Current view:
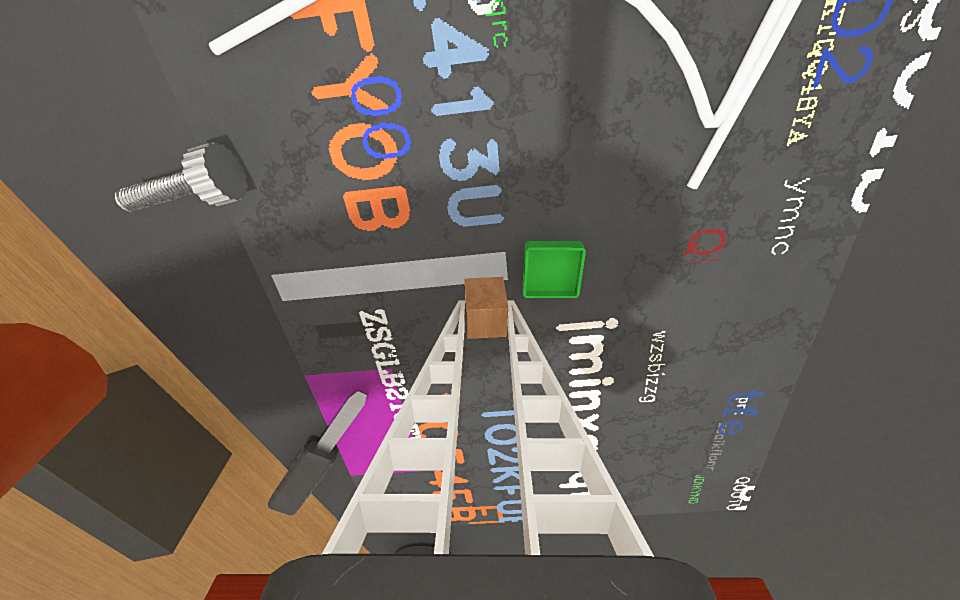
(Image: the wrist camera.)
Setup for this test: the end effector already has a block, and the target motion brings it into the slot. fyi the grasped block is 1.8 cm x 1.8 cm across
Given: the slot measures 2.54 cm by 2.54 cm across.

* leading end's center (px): [483, 291]
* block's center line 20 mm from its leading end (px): [486, 321]
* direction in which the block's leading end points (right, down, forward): [-0.07, -0.67, 0.74]
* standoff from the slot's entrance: 7.8 mm
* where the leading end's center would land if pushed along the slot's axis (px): [483, 283]
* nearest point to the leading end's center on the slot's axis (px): [555, 282]
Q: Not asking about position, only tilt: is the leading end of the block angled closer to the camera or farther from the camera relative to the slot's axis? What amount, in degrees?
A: closer, 10 deg
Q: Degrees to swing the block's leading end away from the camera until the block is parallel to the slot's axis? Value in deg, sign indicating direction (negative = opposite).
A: 10
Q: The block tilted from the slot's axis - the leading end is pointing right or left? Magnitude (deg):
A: left, 3 deg
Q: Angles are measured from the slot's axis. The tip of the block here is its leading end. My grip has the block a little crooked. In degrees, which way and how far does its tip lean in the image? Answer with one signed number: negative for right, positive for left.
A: 3°
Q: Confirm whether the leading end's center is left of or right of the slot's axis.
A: left
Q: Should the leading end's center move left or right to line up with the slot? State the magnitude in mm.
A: right, 34.4 mm
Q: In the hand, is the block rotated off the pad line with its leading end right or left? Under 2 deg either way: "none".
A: left
